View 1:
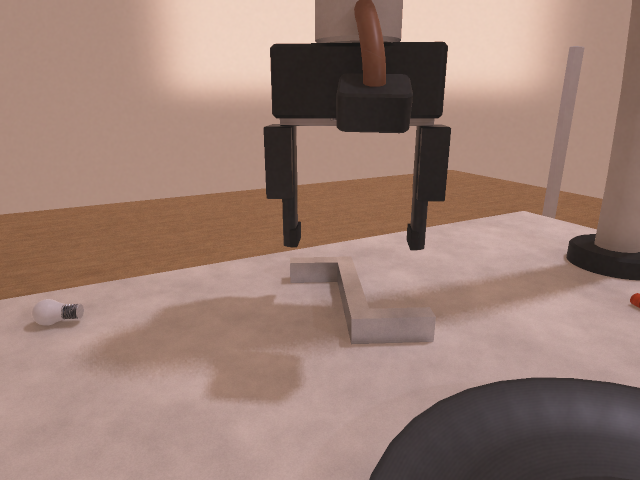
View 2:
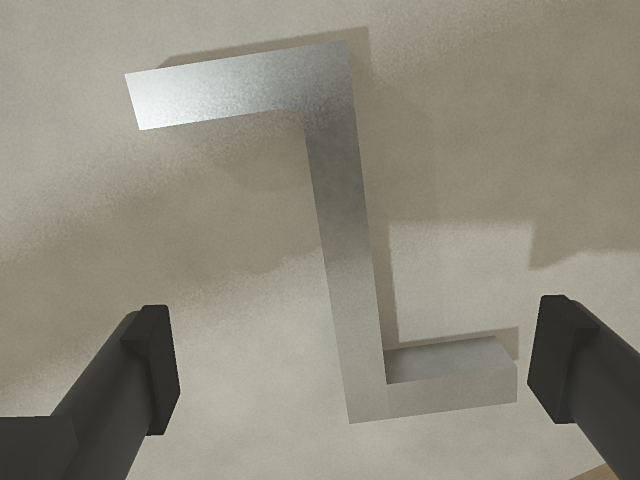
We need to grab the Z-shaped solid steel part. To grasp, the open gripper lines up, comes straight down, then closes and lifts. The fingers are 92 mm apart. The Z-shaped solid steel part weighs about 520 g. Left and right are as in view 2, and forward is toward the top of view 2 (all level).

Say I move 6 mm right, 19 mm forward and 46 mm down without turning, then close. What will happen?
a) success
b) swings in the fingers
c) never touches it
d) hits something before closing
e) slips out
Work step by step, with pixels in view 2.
Open fingertips: (223, 224) and (496, 218)
Their height above the table: 6 mm
Way in: clear.
The fingers overlap it by 15 mm from their tips.
Width at the pads: 16 mm
Once gripped, the pads press on it head-on.
Weight: about 520 g
Center of mass: (345, 249), 8 mm horizontally from the middle of where it's gripped
The pads can hold that.
Answer: a
